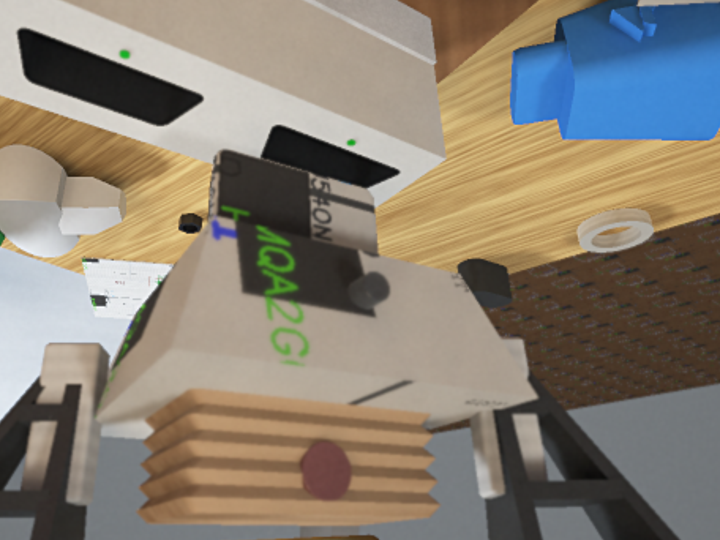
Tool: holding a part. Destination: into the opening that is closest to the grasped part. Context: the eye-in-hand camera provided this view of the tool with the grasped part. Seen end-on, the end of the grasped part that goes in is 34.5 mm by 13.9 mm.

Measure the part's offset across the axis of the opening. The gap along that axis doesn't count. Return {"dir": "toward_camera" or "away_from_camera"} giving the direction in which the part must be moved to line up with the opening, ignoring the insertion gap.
{"dir": "away_from_camera"}

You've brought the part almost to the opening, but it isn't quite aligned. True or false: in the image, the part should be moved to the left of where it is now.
False

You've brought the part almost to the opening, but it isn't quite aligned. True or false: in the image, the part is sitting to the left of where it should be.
True

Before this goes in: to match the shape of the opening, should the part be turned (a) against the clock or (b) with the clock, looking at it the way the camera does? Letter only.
b

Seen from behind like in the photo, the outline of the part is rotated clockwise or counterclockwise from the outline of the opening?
counterclockwise
